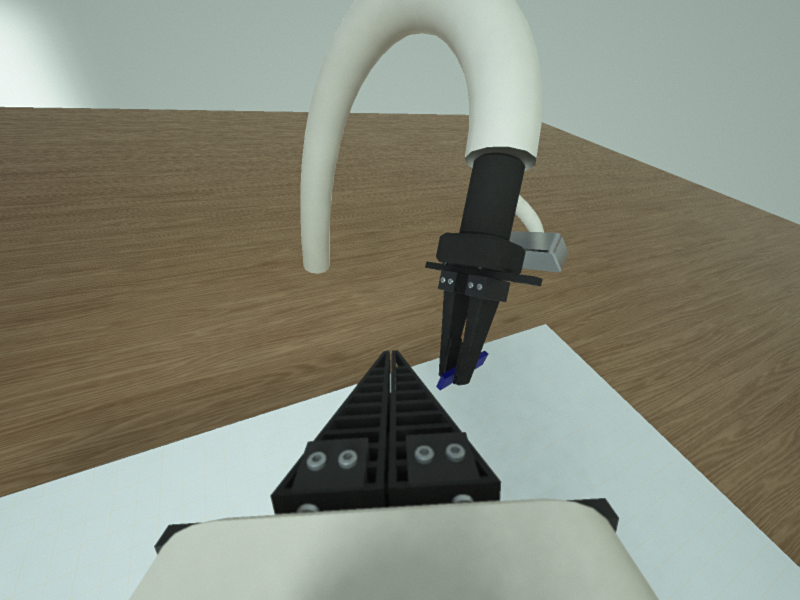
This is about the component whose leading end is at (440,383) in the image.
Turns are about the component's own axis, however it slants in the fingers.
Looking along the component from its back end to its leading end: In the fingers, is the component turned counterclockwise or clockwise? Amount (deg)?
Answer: 24 degrees counterclockwise
